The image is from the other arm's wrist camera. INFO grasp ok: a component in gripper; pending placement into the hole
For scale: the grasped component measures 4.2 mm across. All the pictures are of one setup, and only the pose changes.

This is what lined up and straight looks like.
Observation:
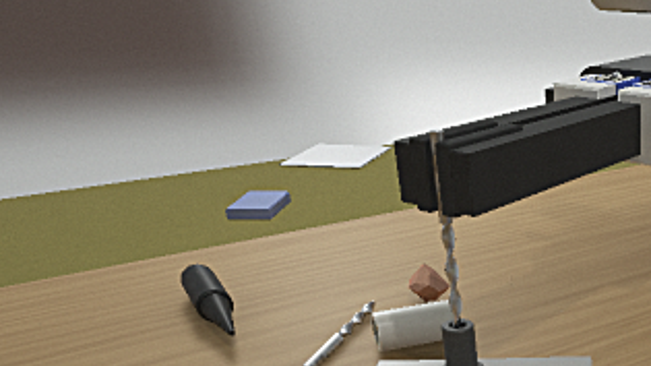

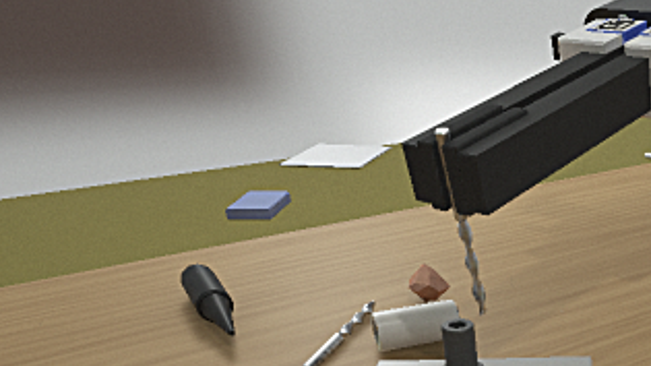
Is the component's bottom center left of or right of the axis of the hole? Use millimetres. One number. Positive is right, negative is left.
9
